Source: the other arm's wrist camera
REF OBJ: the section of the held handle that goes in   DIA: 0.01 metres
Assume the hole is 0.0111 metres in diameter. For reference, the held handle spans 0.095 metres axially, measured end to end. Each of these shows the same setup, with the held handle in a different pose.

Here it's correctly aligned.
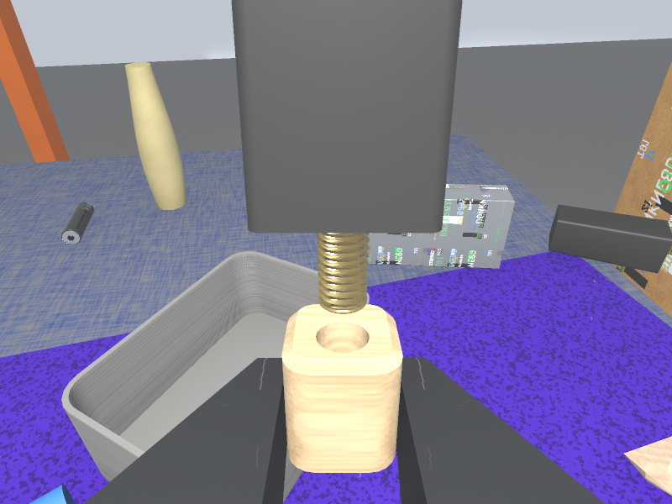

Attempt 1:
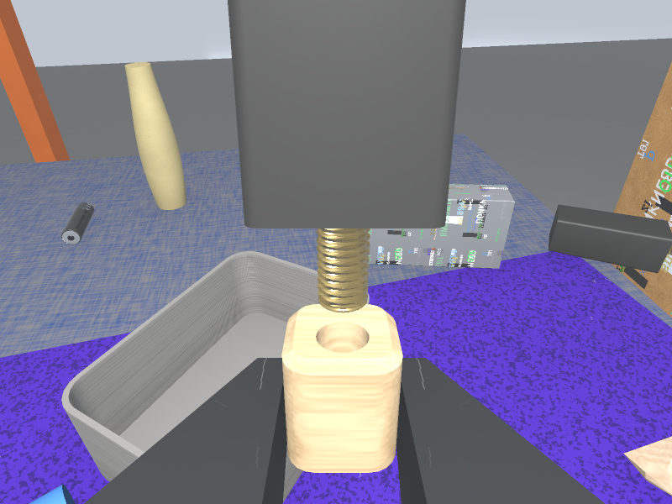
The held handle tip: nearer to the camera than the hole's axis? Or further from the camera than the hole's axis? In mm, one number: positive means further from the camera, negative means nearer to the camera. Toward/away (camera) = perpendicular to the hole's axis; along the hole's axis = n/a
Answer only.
-1.9
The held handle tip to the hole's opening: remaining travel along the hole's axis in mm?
9.8 mm

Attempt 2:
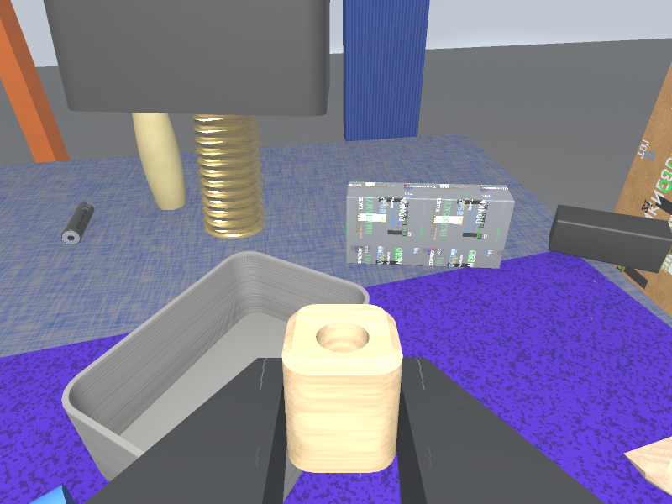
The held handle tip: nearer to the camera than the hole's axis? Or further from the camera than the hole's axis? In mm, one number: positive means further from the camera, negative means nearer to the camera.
-6.9
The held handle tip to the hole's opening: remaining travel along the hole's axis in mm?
27.7 mm

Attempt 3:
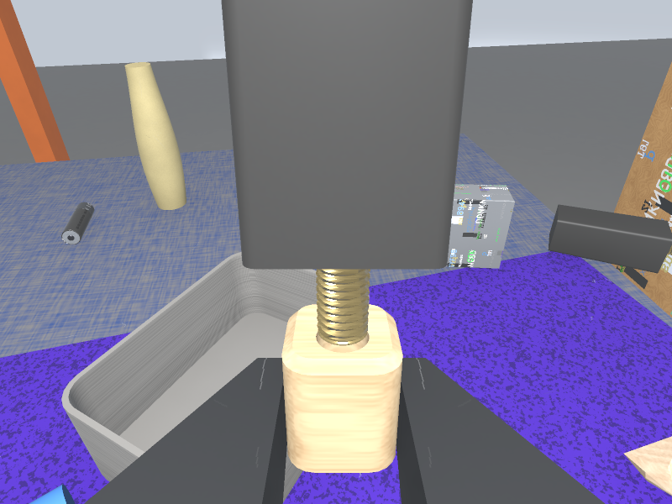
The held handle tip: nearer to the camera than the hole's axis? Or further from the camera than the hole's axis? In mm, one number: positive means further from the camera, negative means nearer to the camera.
-5.4
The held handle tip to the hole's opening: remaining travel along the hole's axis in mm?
4.9 mm

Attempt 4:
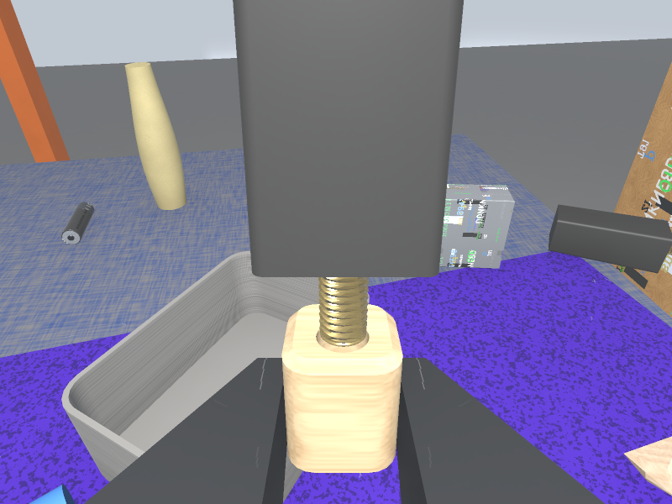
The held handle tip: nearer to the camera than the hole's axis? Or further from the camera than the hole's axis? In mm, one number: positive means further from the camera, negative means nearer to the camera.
-0.4
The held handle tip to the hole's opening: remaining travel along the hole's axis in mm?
1.0 mm

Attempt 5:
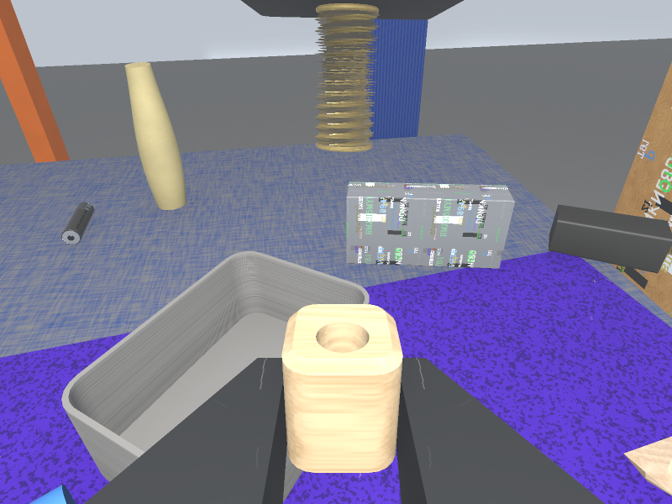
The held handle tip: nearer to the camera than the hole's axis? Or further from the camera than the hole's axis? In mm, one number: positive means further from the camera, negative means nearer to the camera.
-1.7
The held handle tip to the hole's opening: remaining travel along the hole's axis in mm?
39.4 mm

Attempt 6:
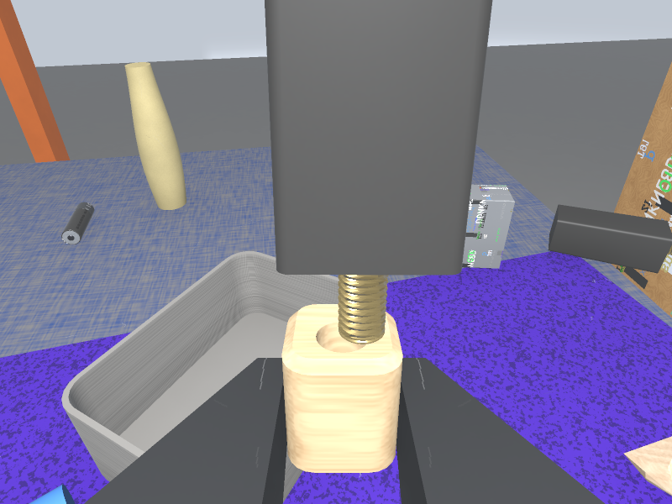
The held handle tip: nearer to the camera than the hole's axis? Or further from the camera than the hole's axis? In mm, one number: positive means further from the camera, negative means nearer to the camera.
0.6
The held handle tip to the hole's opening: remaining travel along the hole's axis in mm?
0.9 mm

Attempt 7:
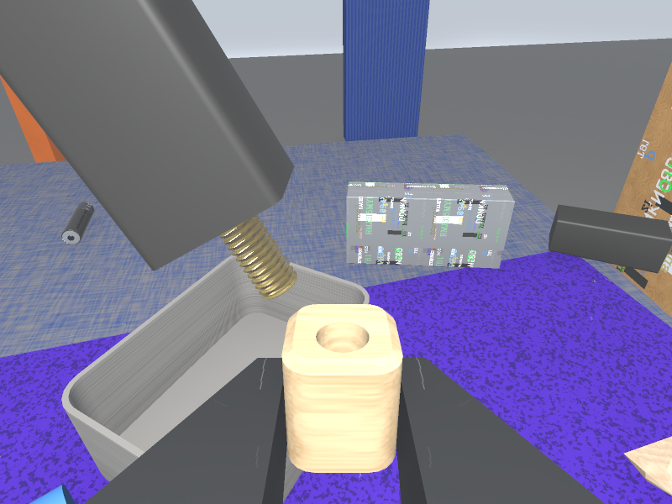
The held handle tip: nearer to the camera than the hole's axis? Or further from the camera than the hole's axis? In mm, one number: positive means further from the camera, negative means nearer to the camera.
15.6
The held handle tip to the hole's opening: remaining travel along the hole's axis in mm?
3.7 mm
